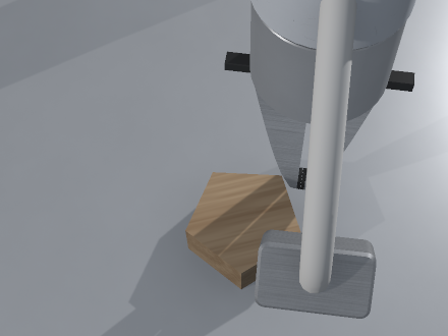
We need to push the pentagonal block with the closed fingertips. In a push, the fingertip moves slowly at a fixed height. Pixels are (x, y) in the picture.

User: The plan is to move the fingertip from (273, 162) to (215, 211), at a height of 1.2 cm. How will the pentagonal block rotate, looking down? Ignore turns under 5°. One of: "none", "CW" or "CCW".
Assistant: CCW
